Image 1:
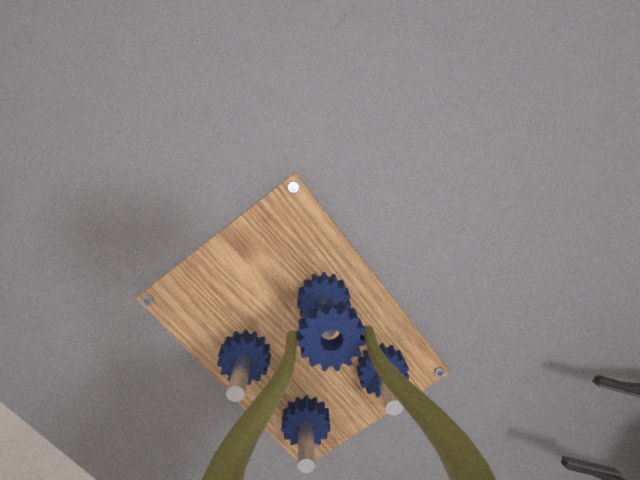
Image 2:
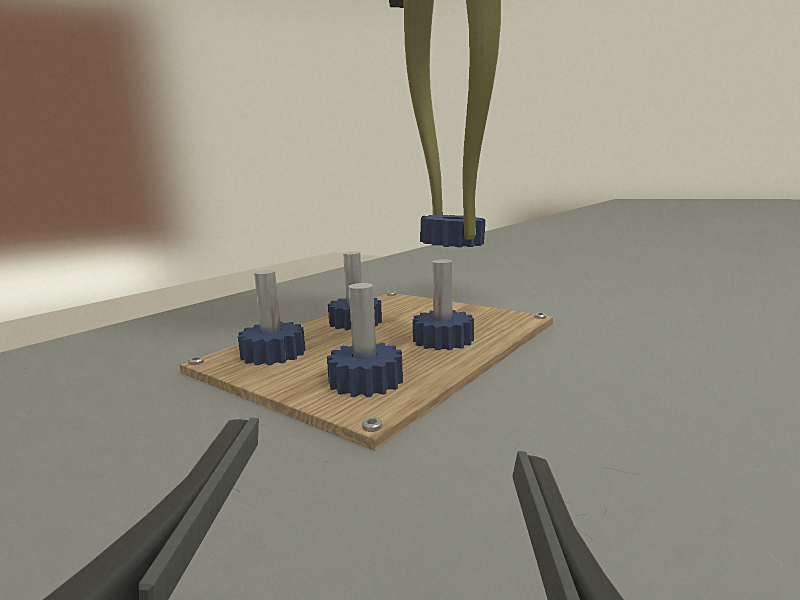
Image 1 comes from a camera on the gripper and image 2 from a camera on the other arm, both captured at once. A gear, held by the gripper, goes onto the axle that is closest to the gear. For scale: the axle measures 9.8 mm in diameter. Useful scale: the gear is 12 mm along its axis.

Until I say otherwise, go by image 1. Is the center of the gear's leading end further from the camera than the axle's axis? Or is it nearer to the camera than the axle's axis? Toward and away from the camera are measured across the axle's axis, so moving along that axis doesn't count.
nearer

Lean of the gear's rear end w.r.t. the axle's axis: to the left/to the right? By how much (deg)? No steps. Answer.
2° right

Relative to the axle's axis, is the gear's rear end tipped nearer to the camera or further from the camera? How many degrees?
3° nearer

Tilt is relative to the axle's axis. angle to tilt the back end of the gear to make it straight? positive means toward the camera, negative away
-3°

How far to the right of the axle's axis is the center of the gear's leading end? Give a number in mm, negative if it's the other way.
1.2

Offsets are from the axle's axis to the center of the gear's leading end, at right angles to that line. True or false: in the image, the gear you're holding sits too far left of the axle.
False

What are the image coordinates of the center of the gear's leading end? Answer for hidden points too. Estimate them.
(329, 329)

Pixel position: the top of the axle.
(327, 329)

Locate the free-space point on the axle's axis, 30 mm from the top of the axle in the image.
(330, 362)

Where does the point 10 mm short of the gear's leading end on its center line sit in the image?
(331, 338)

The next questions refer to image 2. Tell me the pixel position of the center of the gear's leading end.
(451, 242)

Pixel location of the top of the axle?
(442, 261)

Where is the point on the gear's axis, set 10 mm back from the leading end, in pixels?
(452, 221)

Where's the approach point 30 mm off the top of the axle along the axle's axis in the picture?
(441, 199)

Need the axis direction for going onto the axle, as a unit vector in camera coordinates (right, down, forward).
[0.04, 0.97, 0.25]

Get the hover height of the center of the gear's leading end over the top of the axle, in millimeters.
9.1

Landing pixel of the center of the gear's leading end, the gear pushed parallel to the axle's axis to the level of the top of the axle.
(451, 260)

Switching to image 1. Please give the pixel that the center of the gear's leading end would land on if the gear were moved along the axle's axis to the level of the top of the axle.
(328, 320)
